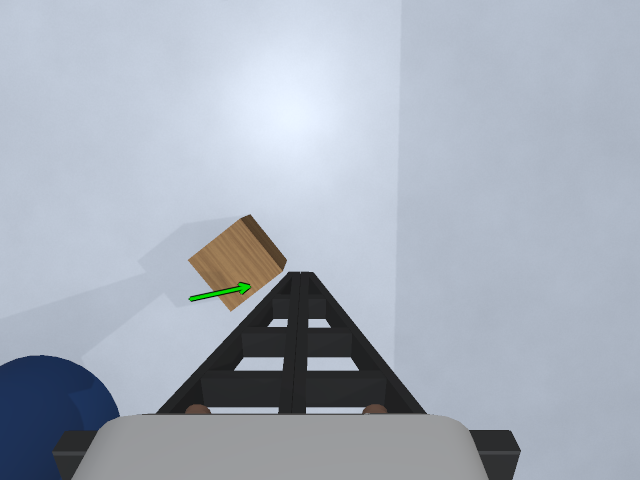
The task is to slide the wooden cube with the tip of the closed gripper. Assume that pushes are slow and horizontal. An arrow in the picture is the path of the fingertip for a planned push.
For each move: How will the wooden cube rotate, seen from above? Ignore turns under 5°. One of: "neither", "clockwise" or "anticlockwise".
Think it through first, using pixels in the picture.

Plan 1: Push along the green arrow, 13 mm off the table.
Center of mass: (241, 260)
Path: (190, 299) to (248, 286)
Looking along the push, its line passes 15 mm right of the center of mass.
Pushing on the right turns it counterclockwise.
Answer: anticlockwise
